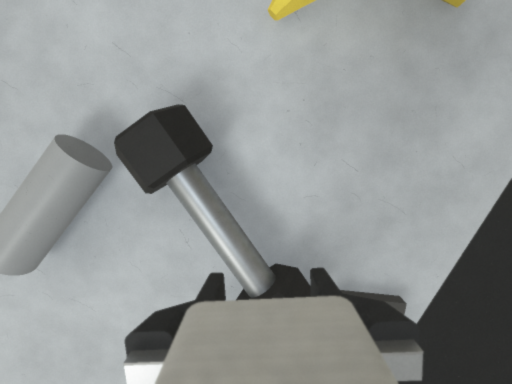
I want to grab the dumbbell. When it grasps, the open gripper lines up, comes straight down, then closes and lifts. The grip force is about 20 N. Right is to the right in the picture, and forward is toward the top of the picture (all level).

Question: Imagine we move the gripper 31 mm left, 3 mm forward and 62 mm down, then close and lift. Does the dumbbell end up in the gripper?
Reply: No

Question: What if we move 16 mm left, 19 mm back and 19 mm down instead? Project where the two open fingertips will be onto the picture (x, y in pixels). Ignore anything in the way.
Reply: [201, 302] and [274, 299]

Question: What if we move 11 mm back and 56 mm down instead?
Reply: [235, 261] and [295, 258]

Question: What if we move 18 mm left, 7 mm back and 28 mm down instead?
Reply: [199, 274] and [269, 271]

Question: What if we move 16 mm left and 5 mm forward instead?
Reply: [190, 276] and [275, 272]
